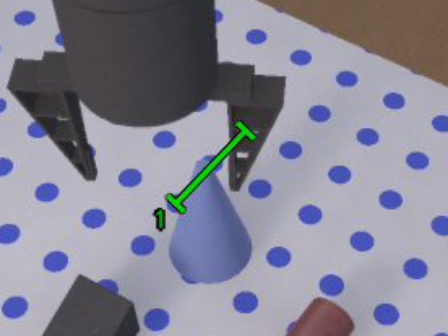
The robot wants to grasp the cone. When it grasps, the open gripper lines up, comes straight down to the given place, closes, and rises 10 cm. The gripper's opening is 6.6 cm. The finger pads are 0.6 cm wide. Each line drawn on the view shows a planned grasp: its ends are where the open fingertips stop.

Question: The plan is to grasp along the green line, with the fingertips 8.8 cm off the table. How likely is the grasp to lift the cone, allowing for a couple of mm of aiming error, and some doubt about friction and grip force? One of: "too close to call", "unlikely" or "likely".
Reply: unlikely
